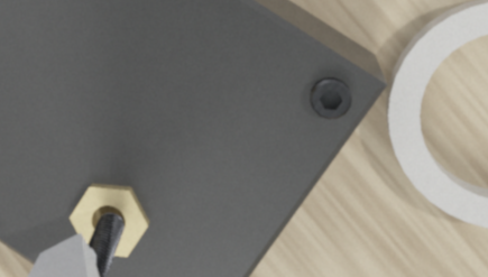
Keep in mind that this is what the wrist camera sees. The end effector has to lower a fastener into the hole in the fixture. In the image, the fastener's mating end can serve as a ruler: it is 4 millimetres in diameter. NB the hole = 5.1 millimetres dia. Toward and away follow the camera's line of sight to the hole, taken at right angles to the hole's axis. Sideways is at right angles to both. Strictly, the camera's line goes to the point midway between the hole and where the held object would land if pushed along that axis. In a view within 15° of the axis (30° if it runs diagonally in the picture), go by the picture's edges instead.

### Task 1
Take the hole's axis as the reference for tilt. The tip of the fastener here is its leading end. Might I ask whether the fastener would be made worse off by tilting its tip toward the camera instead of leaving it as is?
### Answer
Yes
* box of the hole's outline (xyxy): [91, 205, 125, 238]
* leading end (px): [111, 224]
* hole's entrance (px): [108, 221]
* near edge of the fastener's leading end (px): [117, 213]
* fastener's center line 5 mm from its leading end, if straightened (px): [104, 238]

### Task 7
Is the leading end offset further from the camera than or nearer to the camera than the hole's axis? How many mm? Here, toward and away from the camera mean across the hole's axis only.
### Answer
1 mm nearer

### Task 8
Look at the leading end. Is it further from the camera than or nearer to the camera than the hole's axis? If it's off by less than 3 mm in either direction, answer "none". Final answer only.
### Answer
none
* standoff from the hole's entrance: 2 mm
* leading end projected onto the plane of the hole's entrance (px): [114, 218]
